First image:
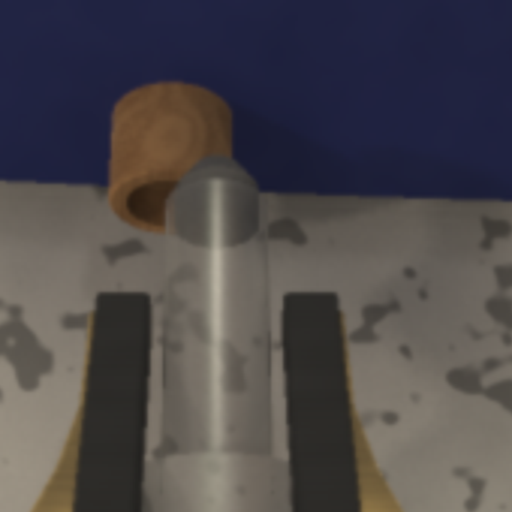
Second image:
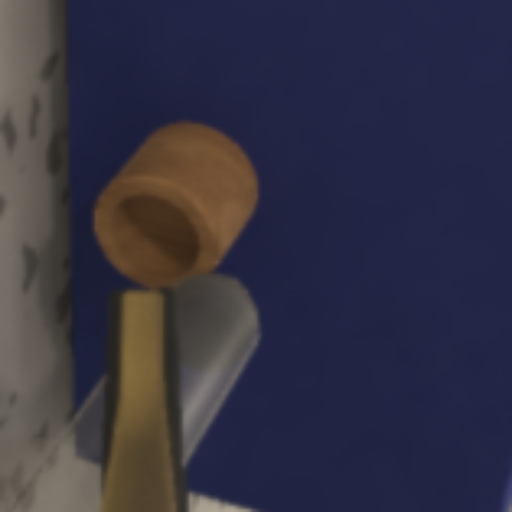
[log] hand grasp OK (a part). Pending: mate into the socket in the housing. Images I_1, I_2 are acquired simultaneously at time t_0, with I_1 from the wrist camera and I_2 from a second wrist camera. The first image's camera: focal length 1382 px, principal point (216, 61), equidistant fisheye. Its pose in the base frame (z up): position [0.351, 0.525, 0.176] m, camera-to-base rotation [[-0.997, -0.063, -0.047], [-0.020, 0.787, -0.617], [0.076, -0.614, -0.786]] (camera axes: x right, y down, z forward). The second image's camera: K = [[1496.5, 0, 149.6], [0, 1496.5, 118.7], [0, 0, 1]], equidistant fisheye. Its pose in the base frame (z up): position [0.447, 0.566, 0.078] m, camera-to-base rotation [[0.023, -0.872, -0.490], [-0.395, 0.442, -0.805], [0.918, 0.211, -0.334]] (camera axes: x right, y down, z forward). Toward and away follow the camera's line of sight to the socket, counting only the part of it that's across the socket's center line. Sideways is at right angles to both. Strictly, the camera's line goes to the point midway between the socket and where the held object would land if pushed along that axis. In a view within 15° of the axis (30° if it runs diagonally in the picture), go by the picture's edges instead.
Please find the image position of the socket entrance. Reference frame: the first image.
(170, 204)

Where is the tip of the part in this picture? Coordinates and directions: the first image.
(216, 166)

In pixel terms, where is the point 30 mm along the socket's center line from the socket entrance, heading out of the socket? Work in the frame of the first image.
(166, 415)

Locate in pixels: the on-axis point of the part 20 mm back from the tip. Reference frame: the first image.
(216, 308)

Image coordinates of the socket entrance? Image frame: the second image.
(154, 236)

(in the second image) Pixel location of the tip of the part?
(227, 293)

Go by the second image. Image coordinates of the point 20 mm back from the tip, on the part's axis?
(161, 394)

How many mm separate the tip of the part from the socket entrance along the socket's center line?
0 mm

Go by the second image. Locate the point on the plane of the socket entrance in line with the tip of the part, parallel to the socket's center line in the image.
(227, 292)

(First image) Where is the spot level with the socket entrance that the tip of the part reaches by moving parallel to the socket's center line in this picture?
(216, 165)

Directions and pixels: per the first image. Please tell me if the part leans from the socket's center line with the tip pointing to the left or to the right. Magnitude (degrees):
0°

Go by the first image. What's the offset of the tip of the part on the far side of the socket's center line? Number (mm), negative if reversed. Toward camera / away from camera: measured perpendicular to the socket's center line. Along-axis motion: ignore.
-9

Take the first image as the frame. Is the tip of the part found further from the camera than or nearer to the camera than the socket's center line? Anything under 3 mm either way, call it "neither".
nearer

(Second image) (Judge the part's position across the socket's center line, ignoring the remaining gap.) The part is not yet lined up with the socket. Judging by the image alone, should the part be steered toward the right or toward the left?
Toward the left

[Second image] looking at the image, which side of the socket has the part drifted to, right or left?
right
